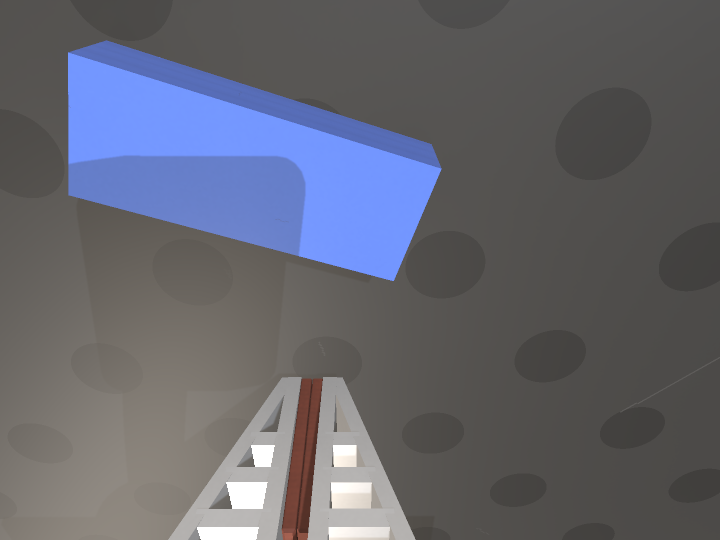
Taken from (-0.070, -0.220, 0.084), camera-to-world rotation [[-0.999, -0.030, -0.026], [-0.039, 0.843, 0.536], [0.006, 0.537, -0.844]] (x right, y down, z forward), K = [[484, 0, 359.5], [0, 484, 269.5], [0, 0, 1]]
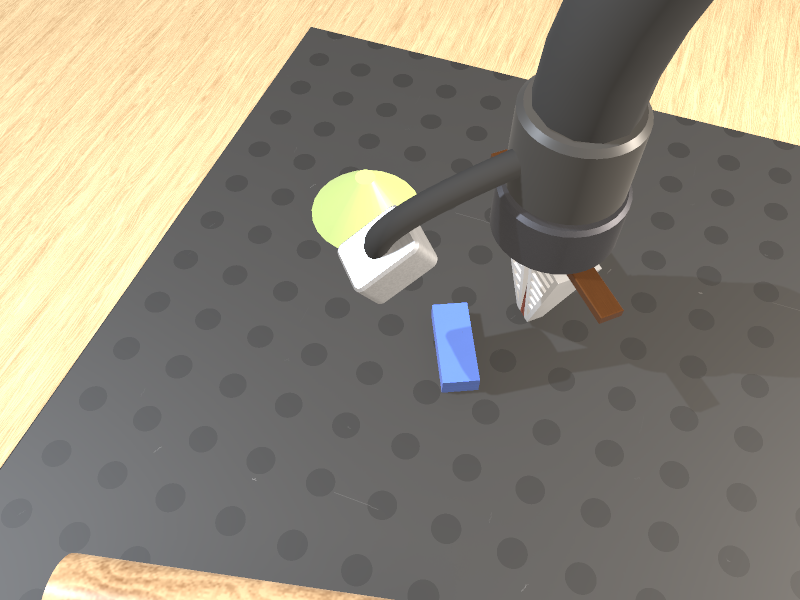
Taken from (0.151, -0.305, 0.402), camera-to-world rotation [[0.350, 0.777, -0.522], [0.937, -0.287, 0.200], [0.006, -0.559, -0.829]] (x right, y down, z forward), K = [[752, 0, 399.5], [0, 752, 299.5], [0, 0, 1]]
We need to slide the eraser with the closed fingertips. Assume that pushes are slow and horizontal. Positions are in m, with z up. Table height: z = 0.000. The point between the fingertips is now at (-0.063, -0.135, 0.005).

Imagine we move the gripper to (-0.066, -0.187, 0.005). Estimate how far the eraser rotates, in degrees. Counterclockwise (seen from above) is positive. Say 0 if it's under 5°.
27
